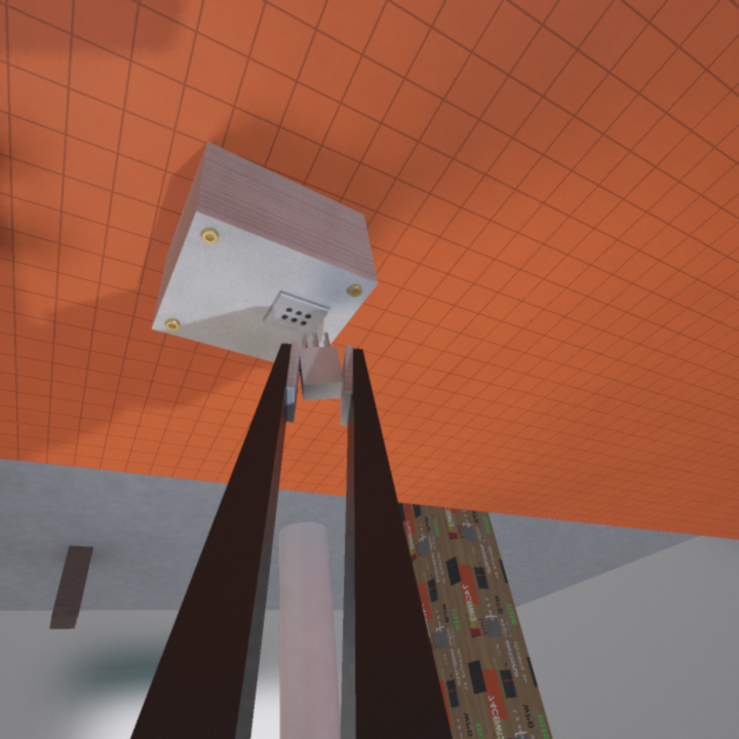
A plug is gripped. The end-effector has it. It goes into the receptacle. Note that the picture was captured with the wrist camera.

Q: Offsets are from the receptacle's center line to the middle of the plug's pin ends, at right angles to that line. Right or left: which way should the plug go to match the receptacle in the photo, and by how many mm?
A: Left, 5.5 mm

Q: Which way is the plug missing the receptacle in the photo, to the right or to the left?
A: It's missing it to the right.

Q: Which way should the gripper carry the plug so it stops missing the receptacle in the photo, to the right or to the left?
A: It should carry it to the left.

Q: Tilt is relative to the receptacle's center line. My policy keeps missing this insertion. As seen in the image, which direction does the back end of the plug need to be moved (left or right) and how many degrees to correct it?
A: Left, 3.2 degrees

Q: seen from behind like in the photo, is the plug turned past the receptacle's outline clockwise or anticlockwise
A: anticlockwise

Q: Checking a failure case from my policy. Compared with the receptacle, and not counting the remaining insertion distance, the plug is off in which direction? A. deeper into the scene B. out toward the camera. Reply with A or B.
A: B

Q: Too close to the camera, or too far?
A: Too close.
